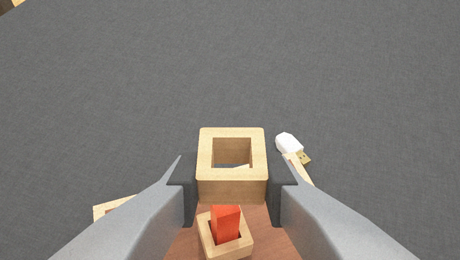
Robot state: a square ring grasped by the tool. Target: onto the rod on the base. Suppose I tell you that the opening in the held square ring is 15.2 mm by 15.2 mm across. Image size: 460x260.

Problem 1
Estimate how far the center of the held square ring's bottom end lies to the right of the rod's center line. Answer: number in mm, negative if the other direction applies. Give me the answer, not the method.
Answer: +3
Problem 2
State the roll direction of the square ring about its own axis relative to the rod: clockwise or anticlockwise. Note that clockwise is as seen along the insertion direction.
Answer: clockwise
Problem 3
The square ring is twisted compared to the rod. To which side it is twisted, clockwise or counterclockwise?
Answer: Clockwise
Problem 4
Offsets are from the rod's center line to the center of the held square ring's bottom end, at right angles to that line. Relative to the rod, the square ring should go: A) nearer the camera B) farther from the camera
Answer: B
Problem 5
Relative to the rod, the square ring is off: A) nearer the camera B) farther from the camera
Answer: A
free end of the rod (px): (224, 203)
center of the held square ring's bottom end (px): (231, 178)
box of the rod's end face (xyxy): [209, 189, 240, 218]
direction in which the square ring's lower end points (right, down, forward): [0.00, 0.69, 0.72]
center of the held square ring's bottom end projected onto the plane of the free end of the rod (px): (230, 207)
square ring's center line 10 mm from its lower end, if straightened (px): (232, 164)
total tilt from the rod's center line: 3 degrees
